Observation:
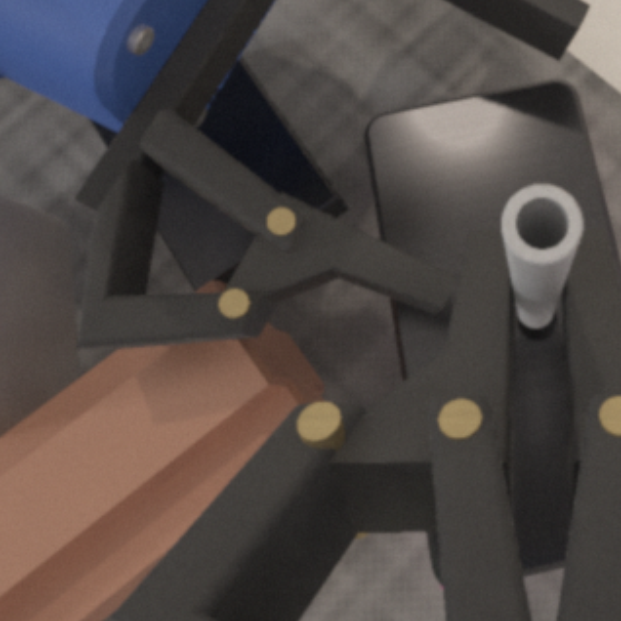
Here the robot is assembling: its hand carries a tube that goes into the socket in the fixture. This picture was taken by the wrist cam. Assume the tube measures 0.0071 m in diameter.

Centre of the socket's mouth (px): (537, 320)
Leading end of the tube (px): (535, 310)
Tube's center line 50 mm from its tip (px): (538, 279)
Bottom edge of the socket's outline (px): (537, 339)
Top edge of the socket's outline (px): (537, 301)
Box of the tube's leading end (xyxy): [518, 292, 553, 327]
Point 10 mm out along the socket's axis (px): (537, 313)
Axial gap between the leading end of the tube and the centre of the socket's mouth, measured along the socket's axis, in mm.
Hard to tell from nearly end-on: probably 0 to 10 mm. A side view would help.
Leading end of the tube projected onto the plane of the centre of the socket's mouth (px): (535, 315)
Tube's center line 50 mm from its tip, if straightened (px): (533, 260)
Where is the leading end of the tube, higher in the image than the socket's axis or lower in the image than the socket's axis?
Higher
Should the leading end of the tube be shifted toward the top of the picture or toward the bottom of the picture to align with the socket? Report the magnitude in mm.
Down, 1.1 mm
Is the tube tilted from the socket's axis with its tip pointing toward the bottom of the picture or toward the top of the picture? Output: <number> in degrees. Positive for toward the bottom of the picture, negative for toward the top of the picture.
-3.0
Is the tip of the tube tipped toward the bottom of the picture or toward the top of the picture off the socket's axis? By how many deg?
Up, 3.0°
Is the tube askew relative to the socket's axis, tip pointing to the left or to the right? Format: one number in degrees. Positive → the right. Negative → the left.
-0.7
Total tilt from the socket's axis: 3.1°
